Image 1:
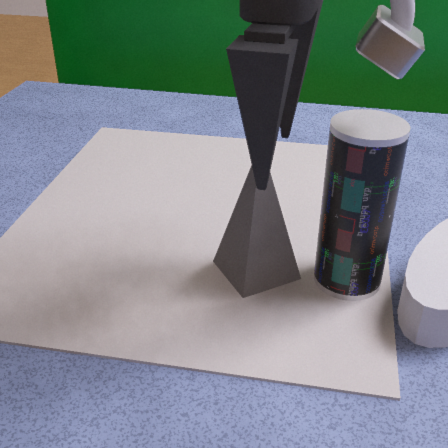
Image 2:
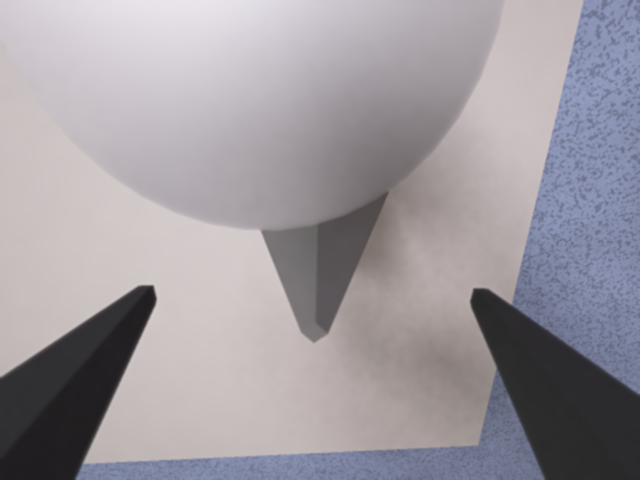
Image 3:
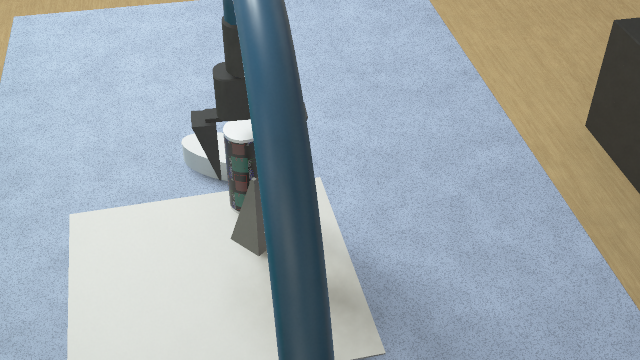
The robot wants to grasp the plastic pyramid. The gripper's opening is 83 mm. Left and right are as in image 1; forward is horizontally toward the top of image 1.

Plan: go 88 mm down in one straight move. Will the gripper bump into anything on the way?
Yes.
